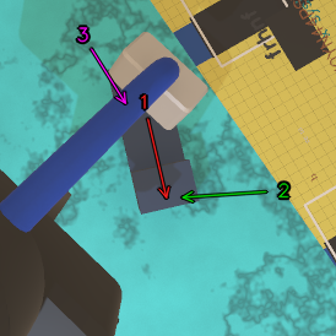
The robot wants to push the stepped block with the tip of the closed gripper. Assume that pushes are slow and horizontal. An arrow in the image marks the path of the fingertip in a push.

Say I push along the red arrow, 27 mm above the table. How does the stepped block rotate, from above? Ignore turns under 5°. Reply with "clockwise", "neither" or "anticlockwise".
neither
